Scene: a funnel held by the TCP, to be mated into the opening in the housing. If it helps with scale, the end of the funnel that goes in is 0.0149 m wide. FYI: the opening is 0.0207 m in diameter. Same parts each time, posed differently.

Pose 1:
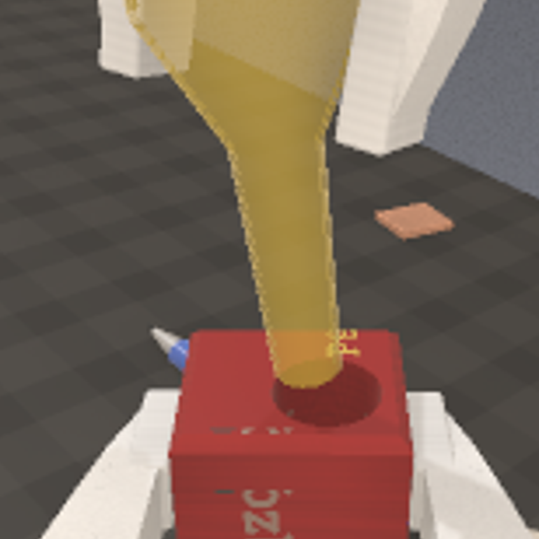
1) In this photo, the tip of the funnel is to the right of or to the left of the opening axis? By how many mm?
4 mm left

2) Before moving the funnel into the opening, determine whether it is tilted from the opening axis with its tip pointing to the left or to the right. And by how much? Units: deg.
7 degrees right

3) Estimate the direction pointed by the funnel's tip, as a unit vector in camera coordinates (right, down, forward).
[0.11, 0.84, 0.53]

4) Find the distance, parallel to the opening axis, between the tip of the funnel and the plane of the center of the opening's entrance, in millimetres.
9 mm

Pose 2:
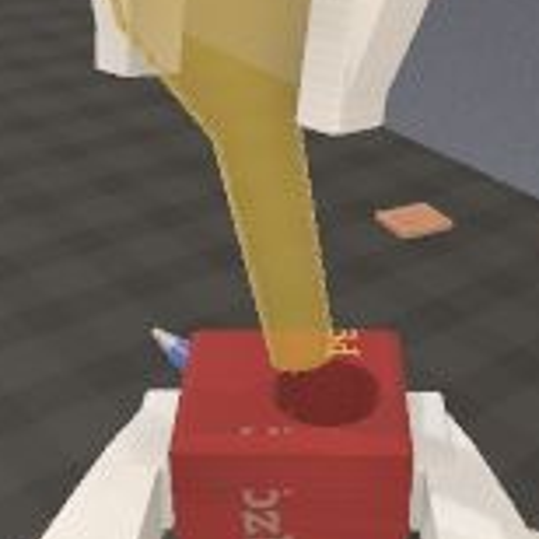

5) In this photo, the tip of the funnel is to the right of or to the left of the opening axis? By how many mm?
4 mm left

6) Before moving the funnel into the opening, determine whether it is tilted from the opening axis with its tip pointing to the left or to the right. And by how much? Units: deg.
10 degrees right

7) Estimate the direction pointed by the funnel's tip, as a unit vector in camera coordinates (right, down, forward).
[0.18, 0.89, 0.43]

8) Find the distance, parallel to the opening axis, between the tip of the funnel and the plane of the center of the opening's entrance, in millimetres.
6 mm

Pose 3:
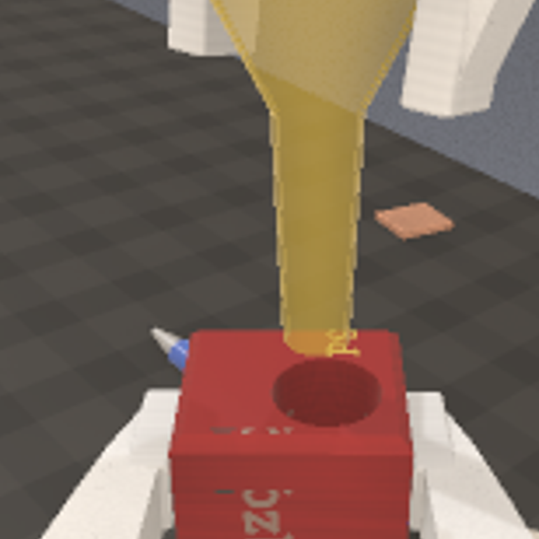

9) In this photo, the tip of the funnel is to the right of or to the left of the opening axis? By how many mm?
2 mm left

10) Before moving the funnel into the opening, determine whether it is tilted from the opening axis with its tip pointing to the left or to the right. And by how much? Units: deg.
0 degrees

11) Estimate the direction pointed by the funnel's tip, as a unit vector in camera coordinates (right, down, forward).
[0.00, 0.84, 0.54]

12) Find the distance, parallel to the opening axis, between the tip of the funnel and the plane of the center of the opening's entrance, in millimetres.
12 mm

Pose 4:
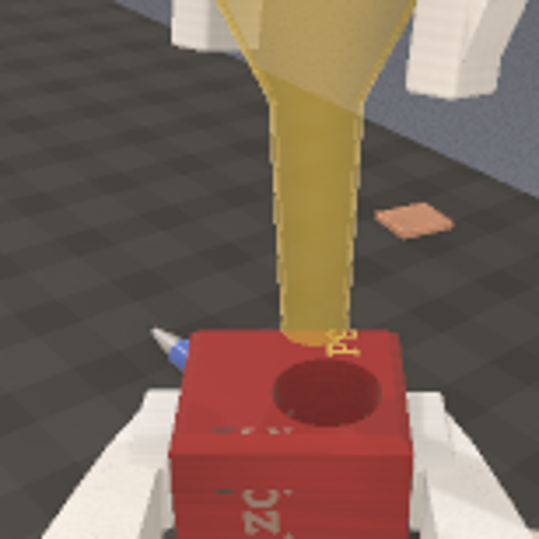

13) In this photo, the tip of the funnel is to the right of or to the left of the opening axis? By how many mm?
2 mm left

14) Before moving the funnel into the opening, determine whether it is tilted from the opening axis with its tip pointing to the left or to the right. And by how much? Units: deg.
0 degrees

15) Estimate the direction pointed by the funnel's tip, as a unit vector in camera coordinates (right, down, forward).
[0.00, 0.84, 0.54]

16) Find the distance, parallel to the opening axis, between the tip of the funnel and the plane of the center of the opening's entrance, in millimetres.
13 mm

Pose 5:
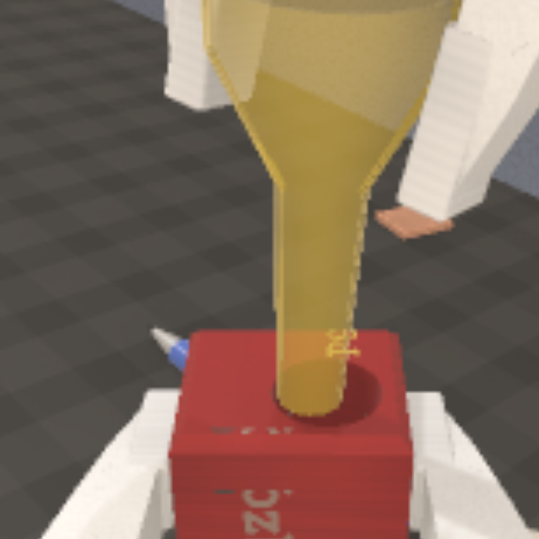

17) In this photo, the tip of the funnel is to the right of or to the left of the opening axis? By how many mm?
3 mm left

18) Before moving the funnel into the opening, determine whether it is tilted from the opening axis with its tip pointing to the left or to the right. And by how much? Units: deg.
3 degrees left

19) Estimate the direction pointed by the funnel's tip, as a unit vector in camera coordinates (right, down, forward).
[-0.05, 0.82, 0.58]

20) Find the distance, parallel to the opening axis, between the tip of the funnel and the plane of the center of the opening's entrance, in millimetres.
3 mm

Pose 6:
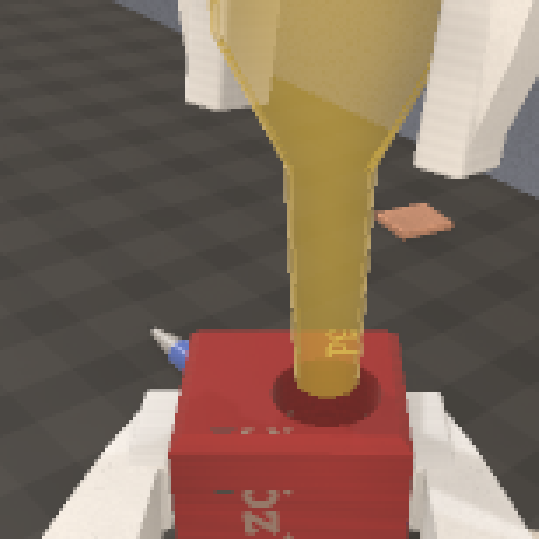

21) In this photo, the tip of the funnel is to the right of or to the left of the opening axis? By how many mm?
0 mm

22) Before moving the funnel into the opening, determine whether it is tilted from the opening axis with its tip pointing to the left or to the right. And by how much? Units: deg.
0 degrees

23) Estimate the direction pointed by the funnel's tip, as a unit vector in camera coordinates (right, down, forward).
[0.00, 0.84, 0.54]

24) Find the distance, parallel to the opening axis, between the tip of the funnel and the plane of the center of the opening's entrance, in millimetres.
3 mm

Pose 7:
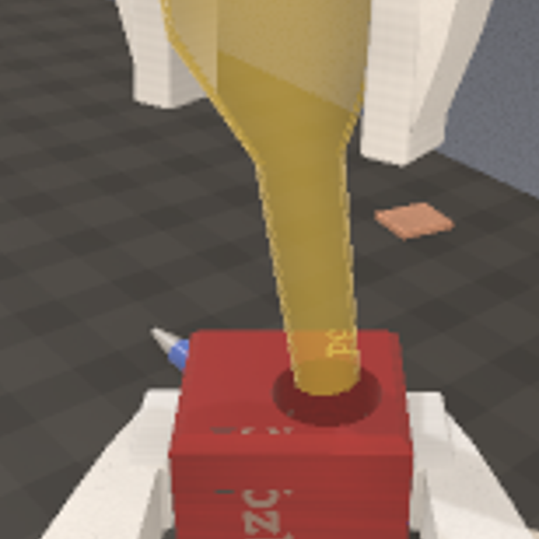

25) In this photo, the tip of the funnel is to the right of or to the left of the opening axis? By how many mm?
0 mm

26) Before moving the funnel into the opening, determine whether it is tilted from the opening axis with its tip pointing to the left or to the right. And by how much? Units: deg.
7 degrees right

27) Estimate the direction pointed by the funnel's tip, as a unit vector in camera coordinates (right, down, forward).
[0.11, 0.88, 0.45]

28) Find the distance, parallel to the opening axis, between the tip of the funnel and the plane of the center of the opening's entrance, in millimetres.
3 mm

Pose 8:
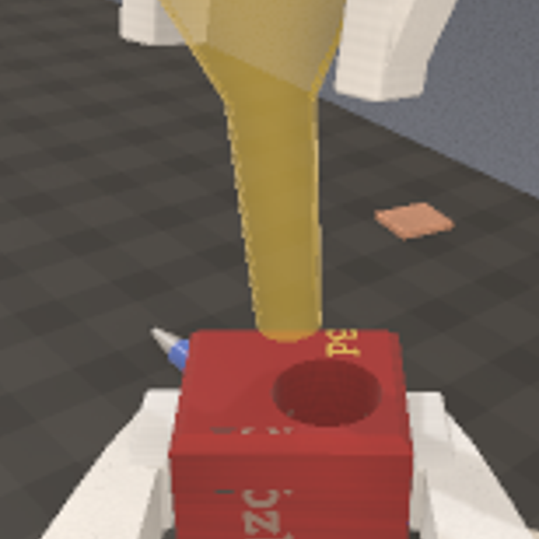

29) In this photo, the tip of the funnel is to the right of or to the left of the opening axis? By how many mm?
7 mm left

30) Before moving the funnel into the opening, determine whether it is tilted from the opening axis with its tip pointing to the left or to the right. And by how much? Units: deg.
3 degrees right

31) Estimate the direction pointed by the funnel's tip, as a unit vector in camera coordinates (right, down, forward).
[0.06, 0.86, 0.51]

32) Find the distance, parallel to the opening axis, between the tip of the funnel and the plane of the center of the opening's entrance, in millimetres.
11 mm
